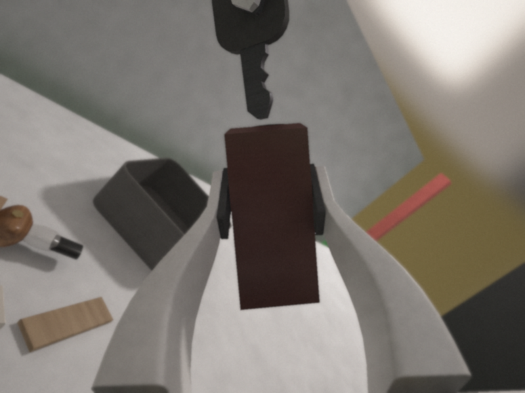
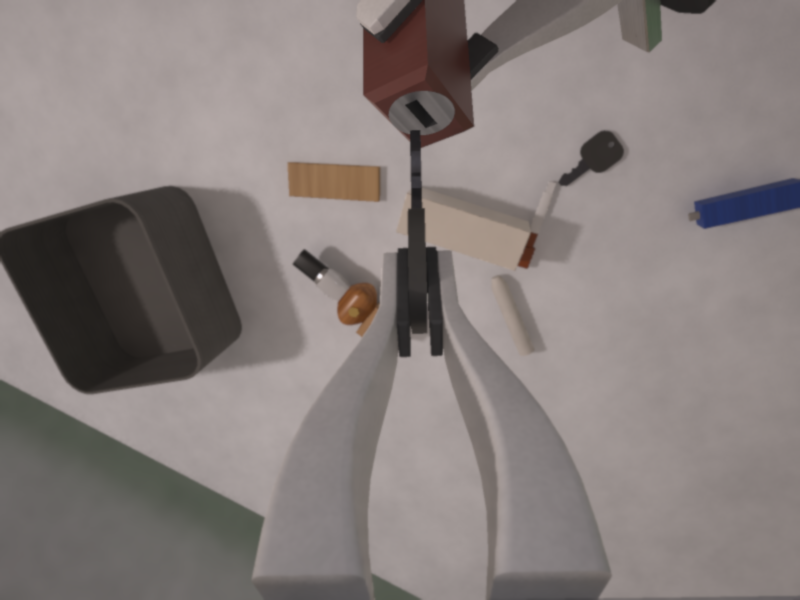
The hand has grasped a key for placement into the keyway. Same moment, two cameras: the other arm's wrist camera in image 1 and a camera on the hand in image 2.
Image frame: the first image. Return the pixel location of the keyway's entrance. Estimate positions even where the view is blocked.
[268, 127]

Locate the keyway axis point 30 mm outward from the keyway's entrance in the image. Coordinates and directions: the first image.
[259, 24]

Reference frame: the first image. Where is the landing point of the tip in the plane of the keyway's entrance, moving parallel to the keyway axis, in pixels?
[263, 129]

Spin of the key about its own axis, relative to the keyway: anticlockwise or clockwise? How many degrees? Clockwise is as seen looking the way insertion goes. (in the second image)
Clockwise, 28.5°

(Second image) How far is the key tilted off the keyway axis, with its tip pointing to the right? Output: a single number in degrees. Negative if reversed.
+0.7

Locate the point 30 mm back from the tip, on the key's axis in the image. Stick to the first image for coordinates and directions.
[250, 19]

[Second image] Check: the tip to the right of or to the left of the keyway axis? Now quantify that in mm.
Left, 1.6 mm

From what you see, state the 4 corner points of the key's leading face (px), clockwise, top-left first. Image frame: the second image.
[410, 130], [420, 129], [420, 136], [410, 137]

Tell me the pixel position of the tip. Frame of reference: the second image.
[415, 133]

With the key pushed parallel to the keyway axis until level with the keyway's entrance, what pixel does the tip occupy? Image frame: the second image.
[414, 121]

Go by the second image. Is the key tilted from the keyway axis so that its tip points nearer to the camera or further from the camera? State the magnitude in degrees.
Nearer, 2.9°

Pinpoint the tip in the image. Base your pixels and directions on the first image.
[262, 118]

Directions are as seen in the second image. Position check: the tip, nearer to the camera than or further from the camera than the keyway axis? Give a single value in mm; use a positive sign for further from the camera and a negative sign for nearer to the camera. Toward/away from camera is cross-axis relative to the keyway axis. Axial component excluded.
+2.4

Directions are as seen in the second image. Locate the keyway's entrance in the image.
[421, 114]

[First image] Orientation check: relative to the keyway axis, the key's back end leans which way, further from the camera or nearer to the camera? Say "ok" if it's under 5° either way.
ok

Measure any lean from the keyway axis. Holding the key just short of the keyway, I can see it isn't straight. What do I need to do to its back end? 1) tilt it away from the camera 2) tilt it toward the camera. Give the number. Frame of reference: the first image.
2
